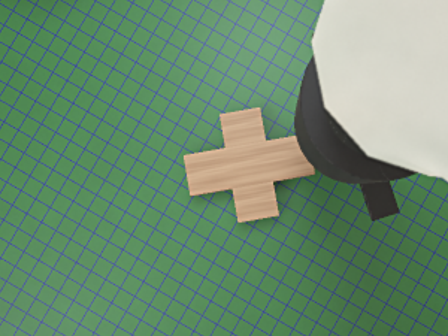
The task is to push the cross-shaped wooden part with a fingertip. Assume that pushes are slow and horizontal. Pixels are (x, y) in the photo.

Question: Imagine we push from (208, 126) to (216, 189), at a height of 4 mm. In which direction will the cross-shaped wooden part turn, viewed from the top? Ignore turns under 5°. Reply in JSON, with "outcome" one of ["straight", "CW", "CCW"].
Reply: {"outcome": "CCW"}

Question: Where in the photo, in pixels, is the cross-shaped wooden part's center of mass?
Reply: (249, 165)

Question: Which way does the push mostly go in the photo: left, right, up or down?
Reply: down
